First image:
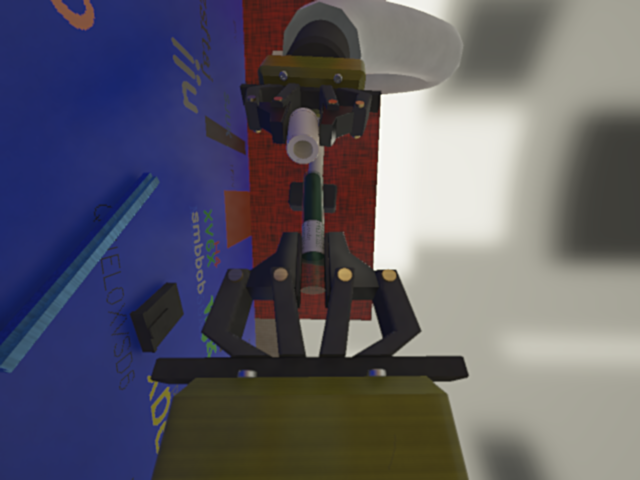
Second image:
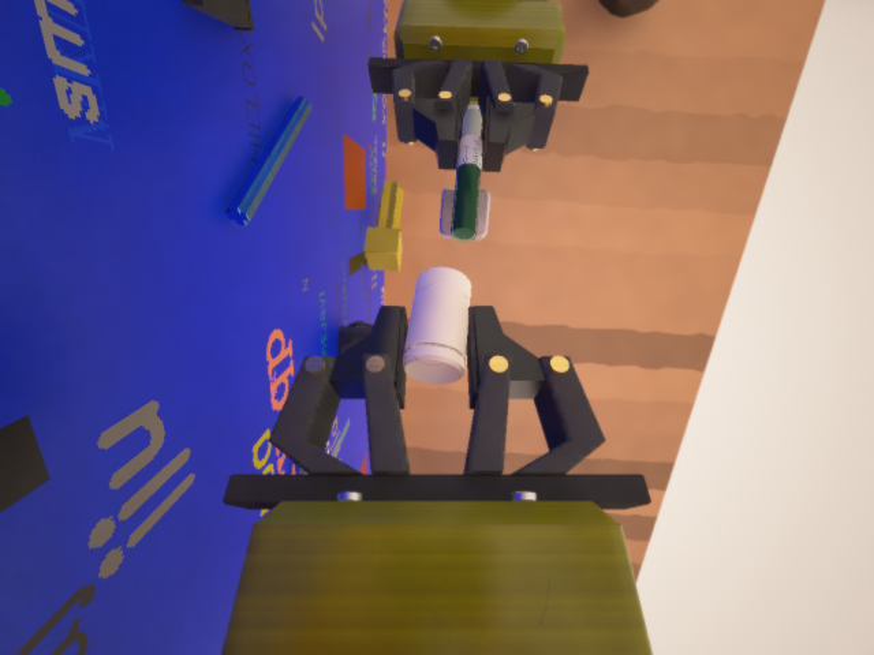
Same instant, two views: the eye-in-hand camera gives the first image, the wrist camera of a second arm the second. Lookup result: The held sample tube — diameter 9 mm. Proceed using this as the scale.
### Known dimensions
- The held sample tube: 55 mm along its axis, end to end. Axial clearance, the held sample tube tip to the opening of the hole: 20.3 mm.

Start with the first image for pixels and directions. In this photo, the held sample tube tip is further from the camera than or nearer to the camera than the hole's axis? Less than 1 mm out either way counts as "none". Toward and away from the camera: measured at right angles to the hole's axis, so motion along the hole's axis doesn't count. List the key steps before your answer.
The first image: leading end at (312, 176), hole at (303, 149)
The second image: leading end at (463, 235), hole at (443, 284)
Let g be the gap along the axis, d the offset away from the first image's camera, and s the offset to the right in the first image
s ≈ 4.7 mm
In the first image it looks 11.6 mm out along the axis: 0.51 g + 0.86 d - 0.03 s = 11.6
In the second image it looks 17.1 mm out along the axis: 0.78 g + 0.63 d + 0.05 s = 17.1
Solving: g = 20.3 mm, d = 1.6 mm
Answer: Further
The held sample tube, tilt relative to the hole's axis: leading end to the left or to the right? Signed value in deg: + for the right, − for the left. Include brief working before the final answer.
Leading end at (312, 176)
50 mm back along its center line: (313, 277)
If it were straight, that would be at (314, 265)
The difference has a component of 1.1 px to the left
At about 2.81 px/mm, that's 1.1 / 2.81 = 0.4 mm
Its rear end leans asin(0.4 / 50) = 0° that way
Answer: 0
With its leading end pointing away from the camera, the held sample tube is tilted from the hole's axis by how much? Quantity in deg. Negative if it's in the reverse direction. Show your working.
Leading end at (312, 176)
50 mm back along its center line: (313, 277)
If it were straight, that would be at (314, 265)
The difference has a component of 14.8 px further from the camera
At about 1.56 px/mm, that's 14.8 / 1.56 = 9.5 mm
Its rear end leans asin(9.5 / 50) = 11° that way, so its leading end points nearer to the camera
Answer: -11
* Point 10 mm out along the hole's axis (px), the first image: (302, 160)
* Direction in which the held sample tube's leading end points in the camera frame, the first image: [-0.02, -0.87, 0.49]
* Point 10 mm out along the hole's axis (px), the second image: (446, 260)
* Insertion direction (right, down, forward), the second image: [-0.11, 0.84, -0.53]
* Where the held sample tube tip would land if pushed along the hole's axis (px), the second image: (459, 282)
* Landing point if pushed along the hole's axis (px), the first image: (312, 152)
